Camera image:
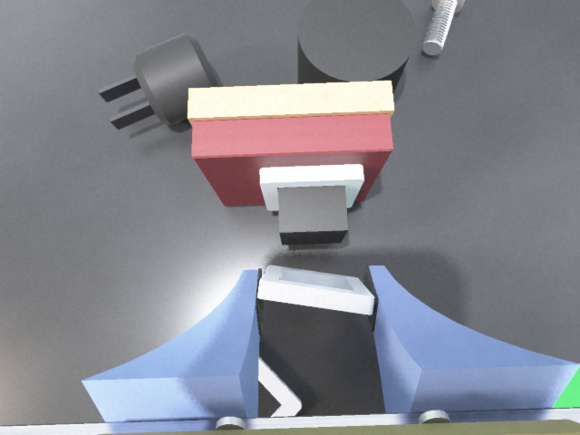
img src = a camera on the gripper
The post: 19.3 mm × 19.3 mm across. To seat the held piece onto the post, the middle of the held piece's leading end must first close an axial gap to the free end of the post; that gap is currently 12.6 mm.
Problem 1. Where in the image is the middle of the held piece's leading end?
[315, 278]
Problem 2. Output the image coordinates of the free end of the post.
[312, 238]
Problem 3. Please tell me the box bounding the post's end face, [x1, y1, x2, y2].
[279, 230, 348, 245]
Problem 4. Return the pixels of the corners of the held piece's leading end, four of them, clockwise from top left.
[268, 264], [358, 277], [375, 297], [259, 280]
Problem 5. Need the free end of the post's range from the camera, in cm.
11.9 cm
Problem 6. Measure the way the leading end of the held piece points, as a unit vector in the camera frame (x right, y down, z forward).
[0.14, -0.99, -0.02]
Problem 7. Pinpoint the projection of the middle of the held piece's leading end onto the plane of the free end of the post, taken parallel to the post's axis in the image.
[313, 235]
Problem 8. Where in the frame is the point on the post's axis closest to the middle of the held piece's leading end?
[314, 280]
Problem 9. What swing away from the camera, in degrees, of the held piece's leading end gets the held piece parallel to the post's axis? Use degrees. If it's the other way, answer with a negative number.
15
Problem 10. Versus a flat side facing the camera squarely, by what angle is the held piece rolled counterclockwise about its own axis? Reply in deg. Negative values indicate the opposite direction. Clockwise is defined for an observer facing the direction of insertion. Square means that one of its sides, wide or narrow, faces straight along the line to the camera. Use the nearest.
-3
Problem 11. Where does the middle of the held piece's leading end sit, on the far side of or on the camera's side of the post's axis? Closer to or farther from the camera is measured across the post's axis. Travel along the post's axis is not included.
camera's side
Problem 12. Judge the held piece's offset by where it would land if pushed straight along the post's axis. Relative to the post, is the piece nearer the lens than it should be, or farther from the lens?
Nearer
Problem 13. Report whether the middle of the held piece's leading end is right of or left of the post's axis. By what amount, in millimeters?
right, 0.2 mm
